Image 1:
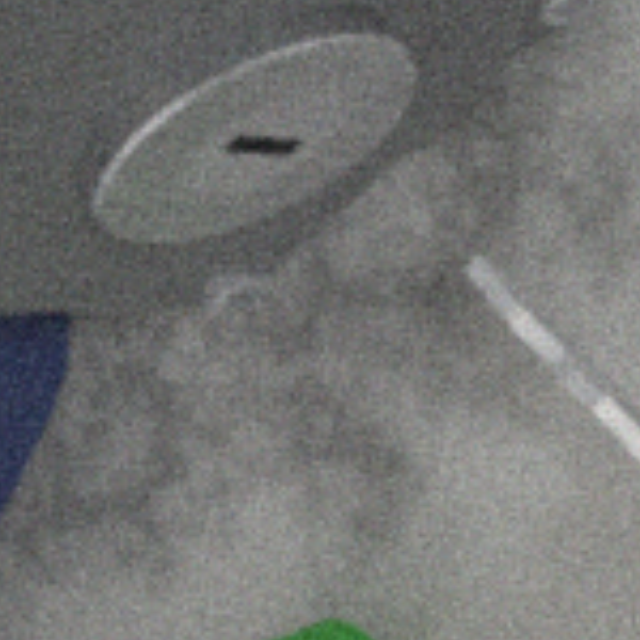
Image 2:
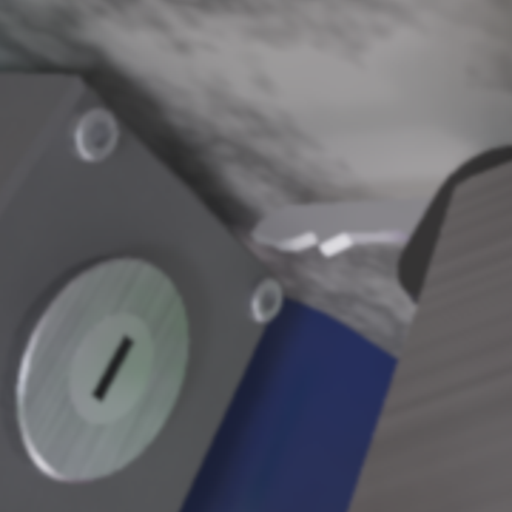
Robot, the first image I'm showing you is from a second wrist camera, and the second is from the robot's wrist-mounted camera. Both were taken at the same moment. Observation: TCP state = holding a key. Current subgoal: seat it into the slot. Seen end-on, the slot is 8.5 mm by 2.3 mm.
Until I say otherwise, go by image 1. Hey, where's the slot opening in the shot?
(263, 145)
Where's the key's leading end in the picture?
(477, 264)
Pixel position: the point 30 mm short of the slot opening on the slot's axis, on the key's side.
(446, 448)
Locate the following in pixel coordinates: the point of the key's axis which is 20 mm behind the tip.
(620, 417)
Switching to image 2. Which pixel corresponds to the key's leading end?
(259, 232)
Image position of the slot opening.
(113, 367)
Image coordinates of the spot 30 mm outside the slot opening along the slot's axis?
(298, 403)
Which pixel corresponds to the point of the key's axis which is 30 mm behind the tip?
(422, 225)
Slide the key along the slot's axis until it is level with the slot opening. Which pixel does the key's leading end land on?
(197, 225)
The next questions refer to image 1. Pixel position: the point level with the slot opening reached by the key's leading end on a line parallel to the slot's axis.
(415, 165)
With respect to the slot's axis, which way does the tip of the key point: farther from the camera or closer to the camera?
Farther
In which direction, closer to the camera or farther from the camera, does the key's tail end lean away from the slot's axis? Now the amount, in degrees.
Closer, 6 degrees
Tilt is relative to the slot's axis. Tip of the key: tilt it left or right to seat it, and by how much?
Right by 10°
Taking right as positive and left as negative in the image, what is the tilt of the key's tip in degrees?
-10°
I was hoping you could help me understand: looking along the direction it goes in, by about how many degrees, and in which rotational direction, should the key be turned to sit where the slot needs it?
11° counterclockwise
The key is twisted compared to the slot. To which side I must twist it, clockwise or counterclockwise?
Counterclockwise
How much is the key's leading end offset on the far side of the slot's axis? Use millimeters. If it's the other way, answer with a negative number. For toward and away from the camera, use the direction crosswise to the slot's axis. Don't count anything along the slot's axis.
19.9
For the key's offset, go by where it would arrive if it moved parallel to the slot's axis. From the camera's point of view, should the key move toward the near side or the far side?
Toward the near side.
